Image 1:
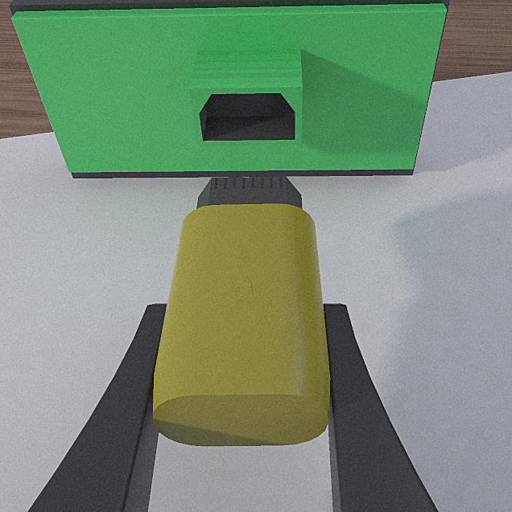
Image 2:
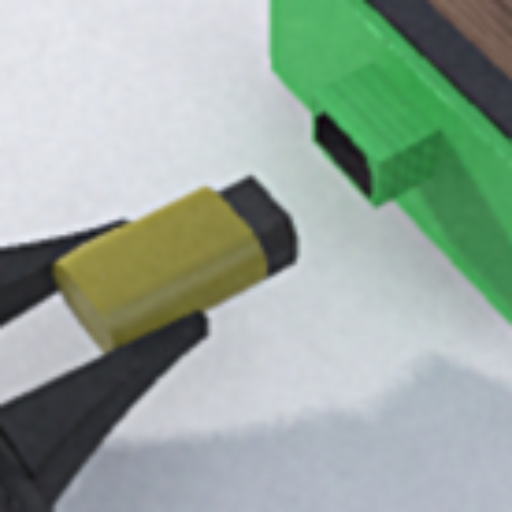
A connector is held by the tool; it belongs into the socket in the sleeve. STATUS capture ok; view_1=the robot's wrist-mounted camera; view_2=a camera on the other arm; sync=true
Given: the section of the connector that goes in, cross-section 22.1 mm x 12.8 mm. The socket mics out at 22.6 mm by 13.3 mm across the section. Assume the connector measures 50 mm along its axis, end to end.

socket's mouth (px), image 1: (247, 117)
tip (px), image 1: (250, 199)
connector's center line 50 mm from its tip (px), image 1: (240, 421)
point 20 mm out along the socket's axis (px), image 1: (243, 173)
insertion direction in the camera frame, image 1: [0.02, -0.69, 0.72]
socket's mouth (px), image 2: (343, 151)
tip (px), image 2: (271, 213)
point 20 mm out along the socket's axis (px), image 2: (272, 189)
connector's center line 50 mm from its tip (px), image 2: (83, 310)
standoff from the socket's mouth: 21.2 mm
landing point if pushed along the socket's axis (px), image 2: (345, 173)
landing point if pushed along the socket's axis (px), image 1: (253, 140)

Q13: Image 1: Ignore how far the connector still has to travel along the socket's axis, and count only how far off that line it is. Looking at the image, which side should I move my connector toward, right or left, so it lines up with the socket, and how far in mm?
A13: Left, 1.8 mm

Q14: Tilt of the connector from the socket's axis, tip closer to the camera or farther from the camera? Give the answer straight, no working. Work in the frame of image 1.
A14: farther

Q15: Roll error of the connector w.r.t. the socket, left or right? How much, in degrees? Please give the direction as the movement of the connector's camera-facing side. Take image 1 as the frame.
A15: 0 degrees

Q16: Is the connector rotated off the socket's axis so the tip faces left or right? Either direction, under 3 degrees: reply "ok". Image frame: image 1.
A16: ok

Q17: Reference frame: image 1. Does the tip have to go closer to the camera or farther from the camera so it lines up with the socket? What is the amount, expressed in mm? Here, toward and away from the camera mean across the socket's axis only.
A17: closer, 6.5 mm

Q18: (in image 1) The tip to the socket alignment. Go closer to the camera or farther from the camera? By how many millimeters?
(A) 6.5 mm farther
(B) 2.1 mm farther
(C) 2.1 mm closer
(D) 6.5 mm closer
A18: D
